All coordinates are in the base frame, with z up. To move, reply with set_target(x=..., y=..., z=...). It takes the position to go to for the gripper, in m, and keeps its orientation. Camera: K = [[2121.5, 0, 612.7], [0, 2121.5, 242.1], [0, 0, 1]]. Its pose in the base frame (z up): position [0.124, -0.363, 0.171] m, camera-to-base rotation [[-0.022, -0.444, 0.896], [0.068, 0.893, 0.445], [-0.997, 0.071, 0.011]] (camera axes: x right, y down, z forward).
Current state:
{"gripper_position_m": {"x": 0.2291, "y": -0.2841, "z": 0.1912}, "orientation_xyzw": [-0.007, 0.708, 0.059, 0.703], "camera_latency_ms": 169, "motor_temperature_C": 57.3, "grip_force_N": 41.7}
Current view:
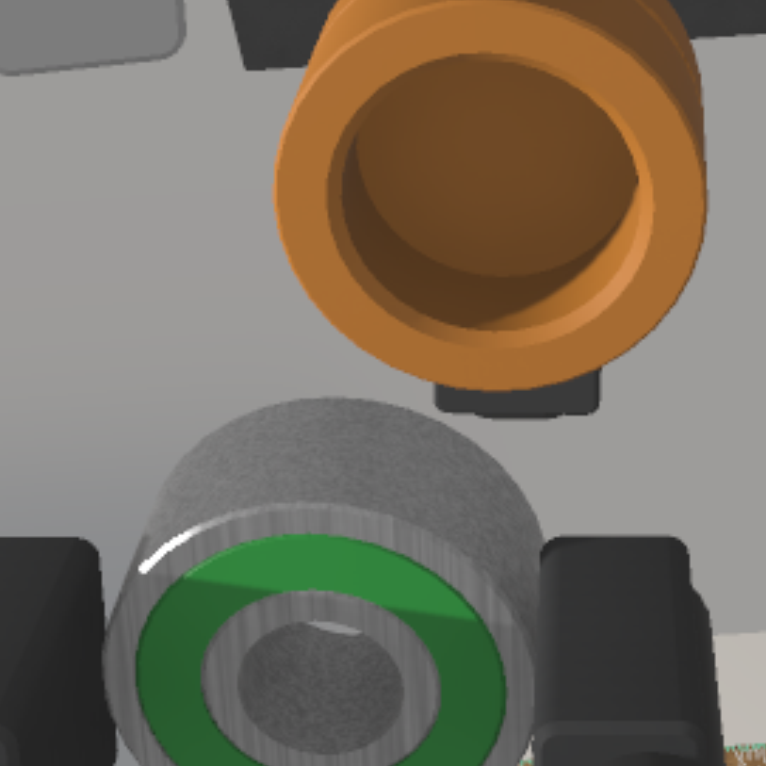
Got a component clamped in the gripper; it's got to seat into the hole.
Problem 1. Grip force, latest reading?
41.7 N
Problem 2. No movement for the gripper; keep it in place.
set_target(x=0.2291, y=-0.2841, z=0.1912)
